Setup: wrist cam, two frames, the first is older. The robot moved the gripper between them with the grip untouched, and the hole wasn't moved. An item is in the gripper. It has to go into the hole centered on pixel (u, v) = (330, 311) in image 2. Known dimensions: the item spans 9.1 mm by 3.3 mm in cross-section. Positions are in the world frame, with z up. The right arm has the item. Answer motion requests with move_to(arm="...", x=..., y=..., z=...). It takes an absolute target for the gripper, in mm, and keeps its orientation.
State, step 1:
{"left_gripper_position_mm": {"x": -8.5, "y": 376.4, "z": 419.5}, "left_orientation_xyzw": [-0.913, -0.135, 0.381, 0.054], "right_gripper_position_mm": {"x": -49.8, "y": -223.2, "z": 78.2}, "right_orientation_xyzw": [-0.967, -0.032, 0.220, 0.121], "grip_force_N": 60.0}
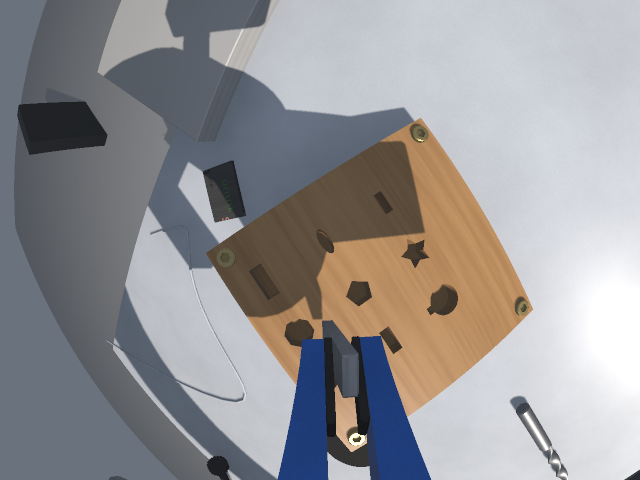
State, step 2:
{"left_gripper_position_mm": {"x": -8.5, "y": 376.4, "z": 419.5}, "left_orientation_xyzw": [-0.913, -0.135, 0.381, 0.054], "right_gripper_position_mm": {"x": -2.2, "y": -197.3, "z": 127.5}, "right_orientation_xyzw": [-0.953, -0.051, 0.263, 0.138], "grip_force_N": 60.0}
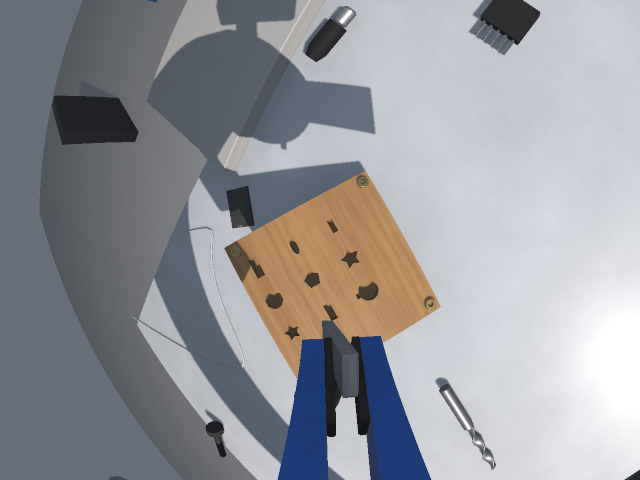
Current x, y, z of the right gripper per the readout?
{"x": -2.2, "y": -197.3, "z": 127.5}
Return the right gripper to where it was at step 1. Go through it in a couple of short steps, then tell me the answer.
Now at {"x": -2.2, "y": -197.3, "z": 127.5}
Move by {"x": -47.6, "y": -25.9, "z": -49.3}
x: -2.2 - 47.6 = -49.8
y: -197.3 - 25.9 = -223.2
z: 127.5 - 49.3 = 78.2
So: move_to(arm="right", x=-49.8, y=-223.2, z=78.2)
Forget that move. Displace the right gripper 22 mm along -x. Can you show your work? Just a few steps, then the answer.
Now at {"x": -2.2, "y": -197.3, "z": 127.5}
Move by {"x": -22.0, "y": 0.0, "z": 0.0}
x: -2.2 - 22.0 = -24.2
y: -197.3 + 0.0 = -197.3
z: 127.5 + 0.0 = 127.5
So: move_to(arm="right", x=-24.2, y=-197.3, z=127.5)
